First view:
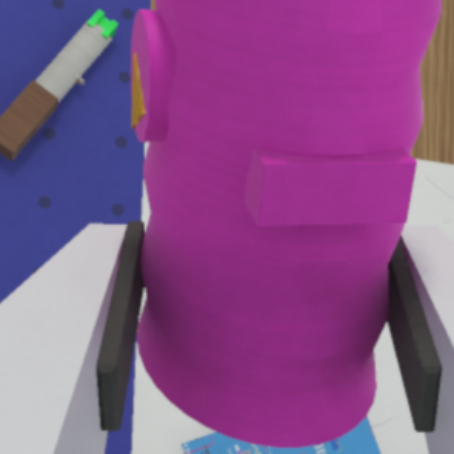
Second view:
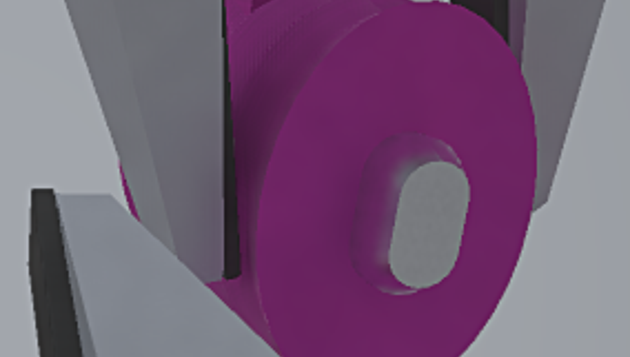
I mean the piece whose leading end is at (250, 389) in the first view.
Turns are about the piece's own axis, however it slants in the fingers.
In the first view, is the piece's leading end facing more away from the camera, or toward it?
Away
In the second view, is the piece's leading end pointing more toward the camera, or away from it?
Toward
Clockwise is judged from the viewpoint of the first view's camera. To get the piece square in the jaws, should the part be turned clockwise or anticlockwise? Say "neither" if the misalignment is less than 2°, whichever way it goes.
Clockwise
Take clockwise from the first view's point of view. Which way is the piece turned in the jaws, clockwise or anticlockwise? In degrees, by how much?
13° anticlockwise
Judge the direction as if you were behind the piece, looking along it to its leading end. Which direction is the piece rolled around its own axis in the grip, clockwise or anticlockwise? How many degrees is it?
13° anticlockwise
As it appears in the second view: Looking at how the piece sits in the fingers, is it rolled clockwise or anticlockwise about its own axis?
Clockwise
